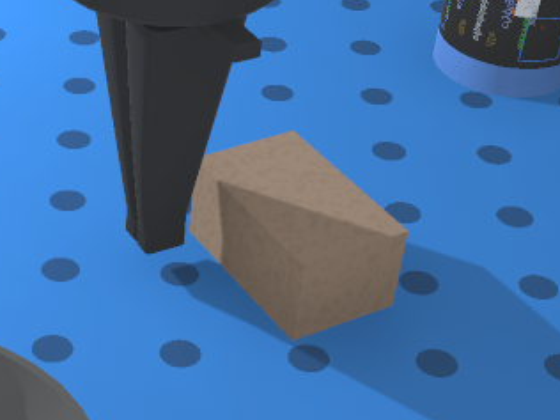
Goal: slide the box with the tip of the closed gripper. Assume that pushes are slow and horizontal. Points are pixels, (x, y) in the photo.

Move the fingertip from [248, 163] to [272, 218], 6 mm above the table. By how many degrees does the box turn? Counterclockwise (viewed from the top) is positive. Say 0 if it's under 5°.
0
